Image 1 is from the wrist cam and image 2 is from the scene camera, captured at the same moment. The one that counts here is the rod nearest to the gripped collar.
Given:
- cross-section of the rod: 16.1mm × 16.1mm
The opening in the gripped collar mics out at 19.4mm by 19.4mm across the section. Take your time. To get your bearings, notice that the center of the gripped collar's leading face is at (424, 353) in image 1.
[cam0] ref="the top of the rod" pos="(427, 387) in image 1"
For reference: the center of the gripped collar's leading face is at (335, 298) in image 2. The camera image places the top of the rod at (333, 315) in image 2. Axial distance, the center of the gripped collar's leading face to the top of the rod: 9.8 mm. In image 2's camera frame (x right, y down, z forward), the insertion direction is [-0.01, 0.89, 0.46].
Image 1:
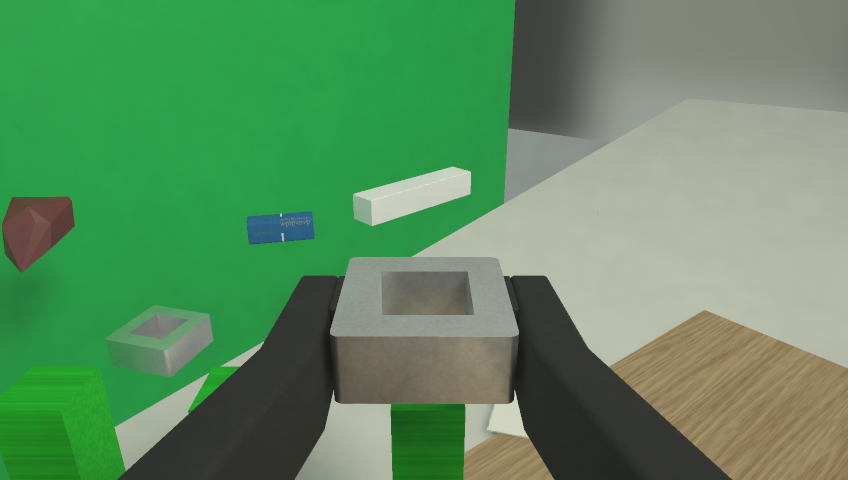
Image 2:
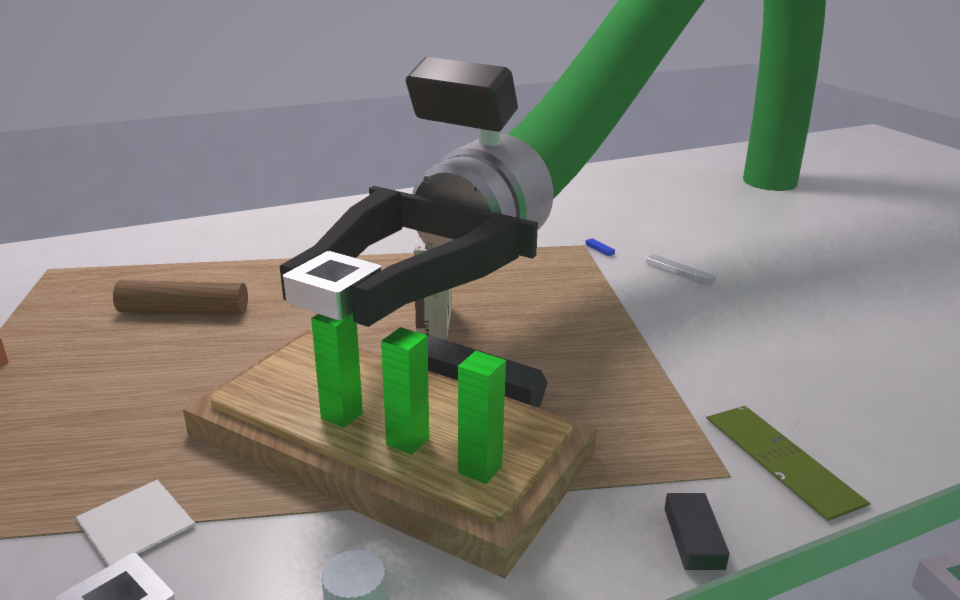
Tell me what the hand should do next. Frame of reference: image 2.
Move the gripped collar 1 mm to the left. Then slide it straight on.
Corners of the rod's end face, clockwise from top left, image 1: (394, 366), (461, 366), (465, 410), (390, 410)
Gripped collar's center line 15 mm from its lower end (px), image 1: (424, 292)
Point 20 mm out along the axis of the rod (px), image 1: (428, 310)
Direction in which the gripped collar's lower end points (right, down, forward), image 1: [0.00, 0.92, 0.39]
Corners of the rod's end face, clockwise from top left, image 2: (311, 318), (331, 305), (356, 313), (336, 326)
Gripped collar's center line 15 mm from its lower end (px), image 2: (332, 271)
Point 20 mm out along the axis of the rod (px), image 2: (330, 280)
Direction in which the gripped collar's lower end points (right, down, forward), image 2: [-0.01, 0.89, 0.46]
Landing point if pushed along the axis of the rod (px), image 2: (336, 315)
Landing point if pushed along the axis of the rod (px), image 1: (424, 390)
